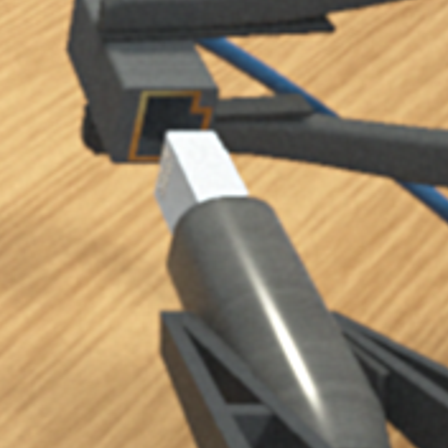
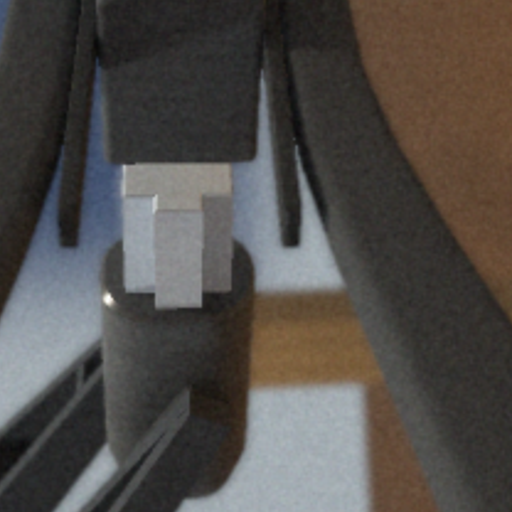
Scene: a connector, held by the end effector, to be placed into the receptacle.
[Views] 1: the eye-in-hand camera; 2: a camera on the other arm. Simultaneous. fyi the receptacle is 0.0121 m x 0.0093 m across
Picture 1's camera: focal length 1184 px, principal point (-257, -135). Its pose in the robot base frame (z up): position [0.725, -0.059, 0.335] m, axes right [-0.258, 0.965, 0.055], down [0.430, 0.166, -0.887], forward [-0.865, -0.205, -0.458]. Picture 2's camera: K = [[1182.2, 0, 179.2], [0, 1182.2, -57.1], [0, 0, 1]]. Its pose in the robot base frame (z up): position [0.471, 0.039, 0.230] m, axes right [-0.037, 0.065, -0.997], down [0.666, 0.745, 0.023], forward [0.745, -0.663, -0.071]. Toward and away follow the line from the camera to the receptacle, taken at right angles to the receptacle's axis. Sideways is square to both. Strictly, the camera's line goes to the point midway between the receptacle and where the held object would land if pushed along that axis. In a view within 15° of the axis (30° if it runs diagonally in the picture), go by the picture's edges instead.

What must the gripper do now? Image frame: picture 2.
It's lined up and straight, so push it straight in.
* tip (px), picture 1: (182, 162)
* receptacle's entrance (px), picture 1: (164, 126)
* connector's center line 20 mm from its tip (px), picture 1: (233, 270)
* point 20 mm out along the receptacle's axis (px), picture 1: (211, 225)
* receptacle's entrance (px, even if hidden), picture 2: (179, 114)
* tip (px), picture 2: (177, 172)
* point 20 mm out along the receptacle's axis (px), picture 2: (179, 251)
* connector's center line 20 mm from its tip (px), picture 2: (177, 300)
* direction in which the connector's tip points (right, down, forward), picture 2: [0.00, -0.84, -0.55]
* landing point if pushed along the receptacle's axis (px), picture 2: (177, 114)
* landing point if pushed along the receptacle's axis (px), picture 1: (164, 125)
